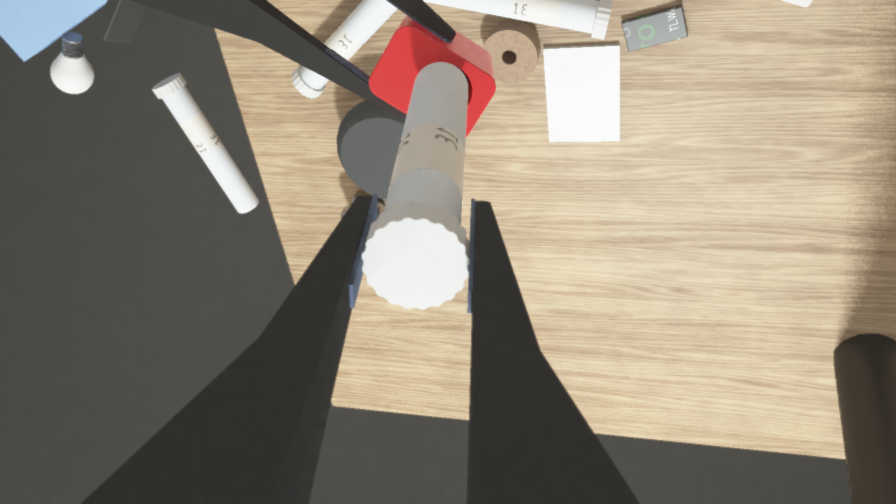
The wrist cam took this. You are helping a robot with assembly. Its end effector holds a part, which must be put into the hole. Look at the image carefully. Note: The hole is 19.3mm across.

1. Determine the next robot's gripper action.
Tilt the part's rear end 7.7° up in the image, pivoting on its tip. Shift the part 1.2 mm right and 2.7 mm down in the image. Then push it straight in.
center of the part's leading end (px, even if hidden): (441, 87)
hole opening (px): (445, 91)
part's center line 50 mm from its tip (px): (432, 146)
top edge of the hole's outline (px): (445, 63)
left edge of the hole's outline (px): (417, 91)
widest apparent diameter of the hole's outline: 55 px
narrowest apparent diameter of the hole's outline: 54 px
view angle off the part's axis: 19.3°
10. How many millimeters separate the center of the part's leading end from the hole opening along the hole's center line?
Can't tell exactly when looking along the axis: roughly 0 to 15 mm. A side view would help.
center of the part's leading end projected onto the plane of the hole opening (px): (441, 83)
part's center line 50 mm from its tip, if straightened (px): (435, 123)
